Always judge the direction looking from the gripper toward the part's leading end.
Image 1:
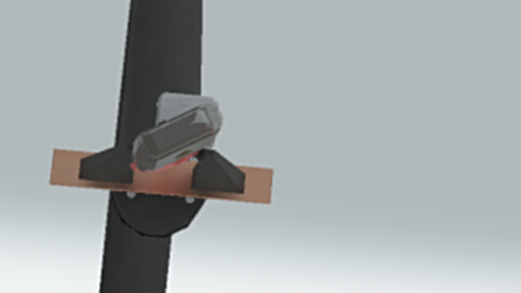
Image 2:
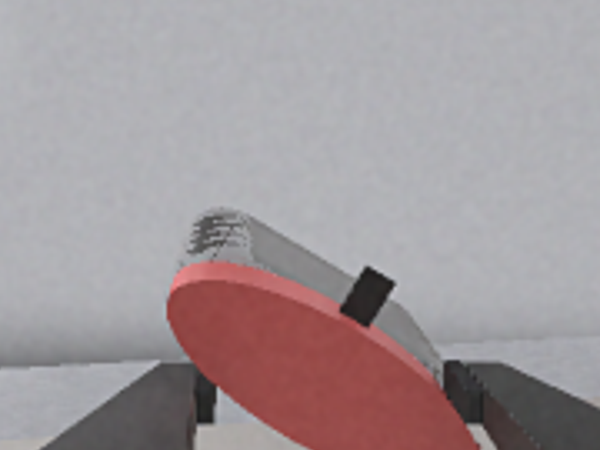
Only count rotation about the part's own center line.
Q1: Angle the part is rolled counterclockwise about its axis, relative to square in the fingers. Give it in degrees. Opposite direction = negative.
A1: -31
